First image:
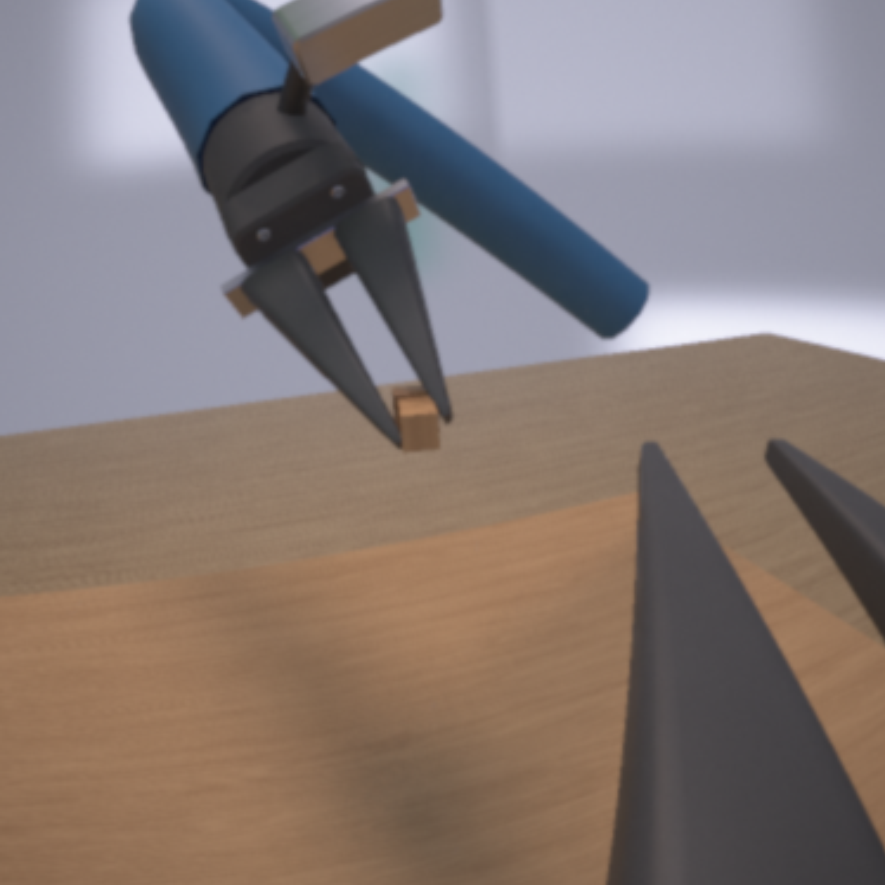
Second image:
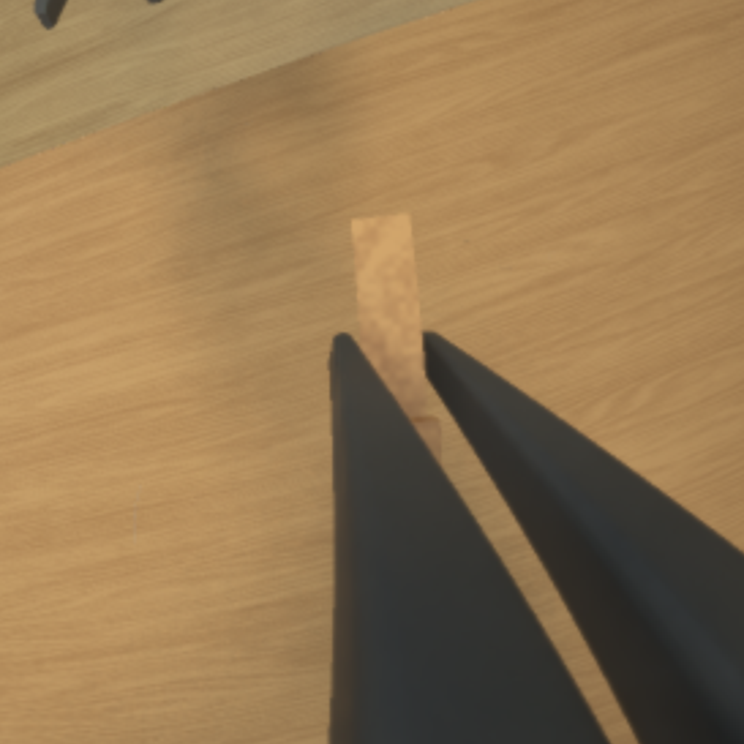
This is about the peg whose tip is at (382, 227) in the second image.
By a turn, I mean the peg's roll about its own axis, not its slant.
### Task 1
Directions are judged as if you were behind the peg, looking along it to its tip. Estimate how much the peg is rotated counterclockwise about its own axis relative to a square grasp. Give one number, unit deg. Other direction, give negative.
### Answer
25
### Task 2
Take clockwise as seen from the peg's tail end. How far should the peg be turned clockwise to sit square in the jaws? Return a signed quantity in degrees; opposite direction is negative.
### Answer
25
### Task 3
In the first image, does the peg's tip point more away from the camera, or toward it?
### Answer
toward
